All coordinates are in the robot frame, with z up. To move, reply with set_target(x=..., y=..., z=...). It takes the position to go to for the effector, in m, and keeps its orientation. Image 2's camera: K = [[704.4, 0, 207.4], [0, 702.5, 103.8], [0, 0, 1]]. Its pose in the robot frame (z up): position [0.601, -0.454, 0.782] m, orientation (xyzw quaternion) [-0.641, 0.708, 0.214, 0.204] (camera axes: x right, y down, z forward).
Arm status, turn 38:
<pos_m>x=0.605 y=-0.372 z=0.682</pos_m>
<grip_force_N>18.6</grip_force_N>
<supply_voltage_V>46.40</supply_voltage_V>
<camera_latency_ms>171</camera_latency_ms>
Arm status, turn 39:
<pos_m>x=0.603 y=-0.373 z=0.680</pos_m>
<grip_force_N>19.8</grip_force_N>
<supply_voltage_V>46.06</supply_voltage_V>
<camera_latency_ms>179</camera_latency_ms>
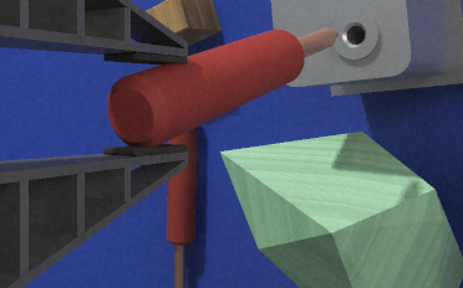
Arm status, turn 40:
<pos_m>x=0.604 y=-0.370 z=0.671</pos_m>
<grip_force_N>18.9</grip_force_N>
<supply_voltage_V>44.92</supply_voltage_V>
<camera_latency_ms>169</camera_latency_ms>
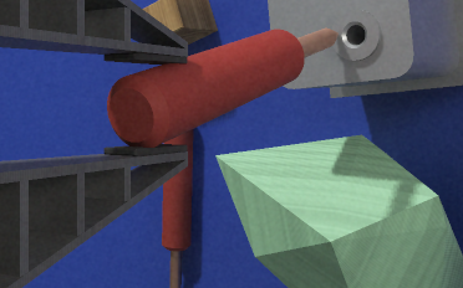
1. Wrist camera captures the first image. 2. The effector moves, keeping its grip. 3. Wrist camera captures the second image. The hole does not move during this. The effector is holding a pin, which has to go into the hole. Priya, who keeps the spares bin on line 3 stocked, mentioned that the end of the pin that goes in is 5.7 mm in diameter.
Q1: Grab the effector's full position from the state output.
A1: x=0.604 y=-0.370 z=0.671

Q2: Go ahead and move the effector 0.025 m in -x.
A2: set_target(x=0.579, y=-0.370, z=0.671)

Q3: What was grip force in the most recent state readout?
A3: 18.9 N
